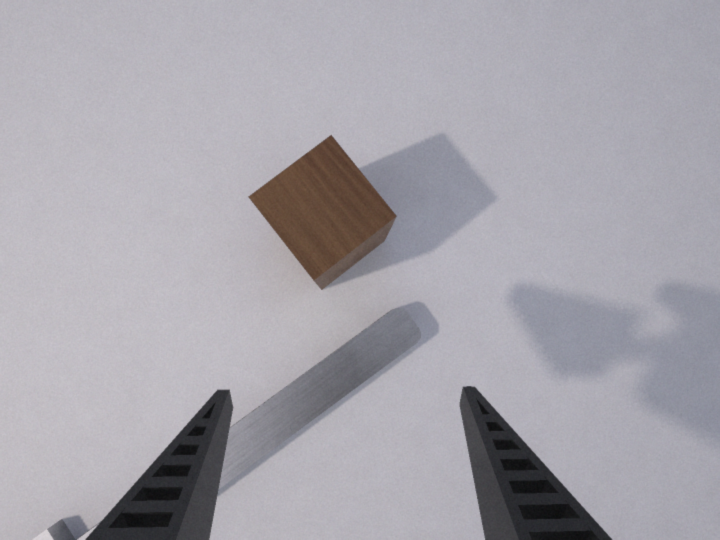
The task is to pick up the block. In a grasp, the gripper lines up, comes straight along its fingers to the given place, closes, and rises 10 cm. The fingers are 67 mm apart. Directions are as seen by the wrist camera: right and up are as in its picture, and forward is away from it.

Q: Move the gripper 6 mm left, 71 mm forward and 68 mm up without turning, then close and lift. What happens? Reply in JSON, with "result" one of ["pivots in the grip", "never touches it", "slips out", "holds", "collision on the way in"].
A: {"result": "collision on the way in"}

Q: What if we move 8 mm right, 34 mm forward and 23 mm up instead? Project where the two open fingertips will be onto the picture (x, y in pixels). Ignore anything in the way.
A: [278, 310] and [463, 308]

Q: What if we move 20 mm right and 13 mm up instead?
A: [299, 355] and [527, 352]

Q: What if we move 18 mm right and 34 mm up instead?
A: [293, 280] and [521, 279]

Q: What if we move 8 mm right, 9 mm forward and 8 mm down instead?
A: [266, 417] and [481, 414]

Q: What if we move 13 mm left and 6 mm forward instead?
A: [192, 393] and [413, 390]

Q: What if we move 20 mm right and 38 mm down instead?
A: [301, 528] and [530, 523]

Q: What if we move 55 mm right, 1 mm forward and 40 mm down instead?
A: [420, 534] and [645, 529]
